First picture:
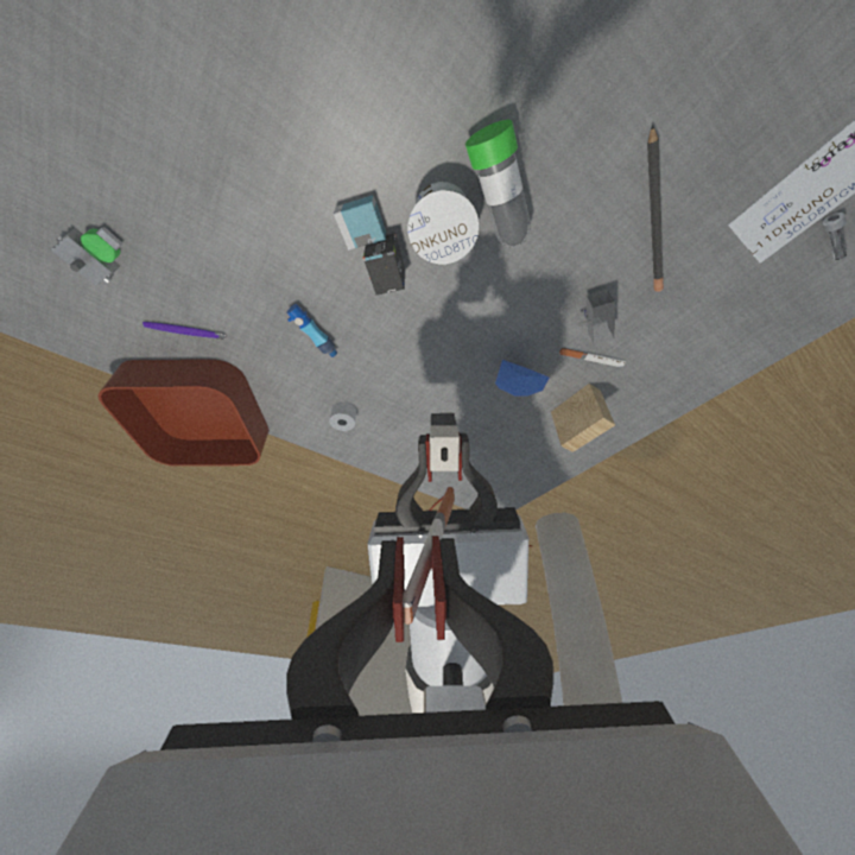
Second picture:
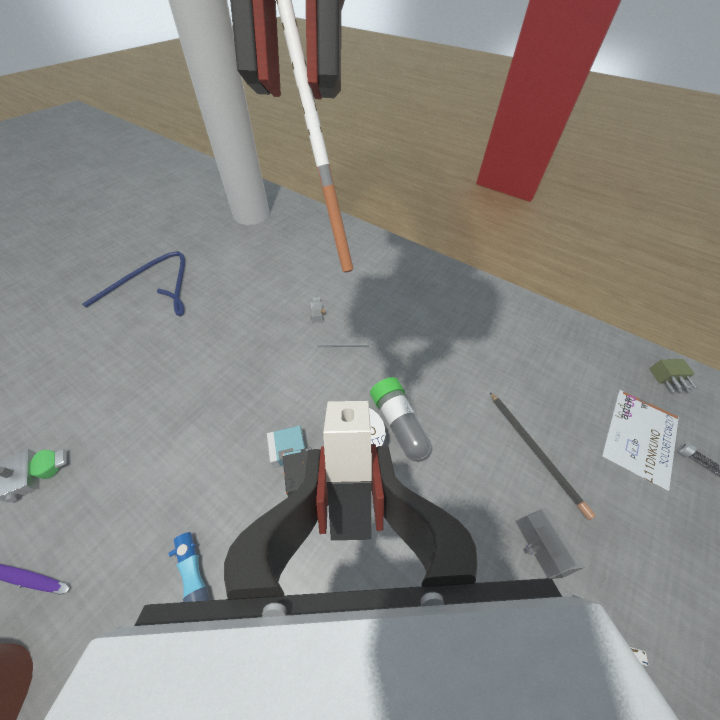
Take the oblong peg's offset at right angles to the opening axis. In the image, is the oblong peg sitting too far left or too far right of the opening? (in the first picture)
Right
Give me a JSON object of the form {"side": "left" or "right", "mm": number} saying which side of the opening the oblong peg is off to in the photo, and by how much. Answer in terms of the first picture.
{"side": "right", "mm": 1.7}
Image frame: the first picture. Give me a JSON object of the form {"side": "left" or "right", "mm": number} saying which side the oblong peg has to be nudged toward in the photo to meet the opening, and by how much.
{"side": "left", "mm": 1.7}
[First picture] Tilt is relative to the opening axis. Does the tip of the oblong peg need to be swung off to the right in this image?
No.
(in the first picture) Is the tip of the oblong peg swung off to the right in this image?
Yes.
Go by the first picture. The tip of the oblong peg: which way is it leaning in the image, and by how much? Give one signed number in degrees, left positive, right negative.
-12°
